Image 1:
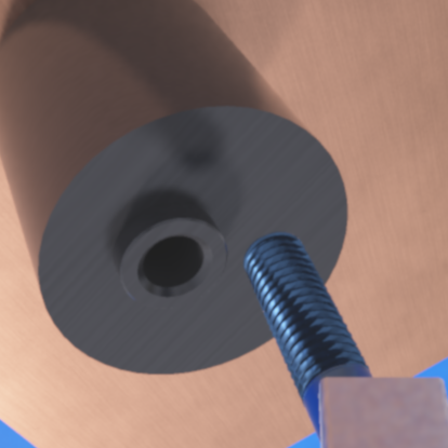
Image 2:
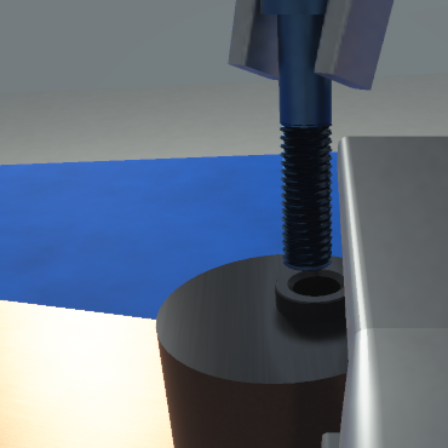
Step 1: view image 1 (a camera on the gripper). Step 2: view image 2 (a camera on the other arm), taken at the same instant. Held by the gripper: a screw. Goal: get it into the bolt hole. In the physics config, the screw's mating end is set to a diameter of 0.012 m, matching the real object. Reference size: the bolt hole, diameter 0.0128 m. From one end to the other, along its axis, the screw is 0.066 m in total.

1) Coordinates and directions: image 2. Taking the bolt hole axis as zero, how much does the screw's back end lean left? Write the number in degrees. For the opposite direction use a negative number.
-2

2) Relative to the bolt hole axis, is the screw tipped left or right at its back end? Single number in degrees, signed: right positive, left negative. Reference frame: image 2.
+2

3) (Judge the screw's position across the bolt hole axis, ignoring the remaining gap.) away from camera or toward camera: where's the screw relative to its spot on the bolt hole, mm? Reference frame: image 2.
toward camera, 17.5 mm

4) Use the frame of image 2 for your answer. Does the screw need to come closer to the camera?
No.

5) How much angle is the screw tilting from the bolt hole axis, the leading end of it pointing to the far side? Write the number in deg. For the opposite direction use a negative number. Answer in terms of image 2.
-5

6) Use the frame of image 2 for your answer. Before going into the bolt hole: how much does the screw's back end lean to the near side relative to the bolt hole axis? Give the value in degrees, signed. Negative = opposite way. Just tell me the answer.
-5
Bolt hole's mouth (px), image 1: (175, 266)
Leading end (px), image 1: (273, 255)
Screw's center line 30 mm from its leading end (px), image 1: (329, 373)
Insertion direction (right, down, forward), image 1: [-0.40, -0.68, 0.61]
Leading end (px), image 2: (307, 262)
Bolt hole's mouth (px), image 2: (316, 282)
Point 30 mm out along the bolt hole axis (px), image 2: (311, 176)
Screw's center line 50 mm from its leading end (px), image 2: (304, 45)
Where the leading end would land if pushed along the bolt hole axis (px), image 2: (310, 315)
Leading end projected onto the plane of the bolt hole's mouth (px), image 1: (244, 212)
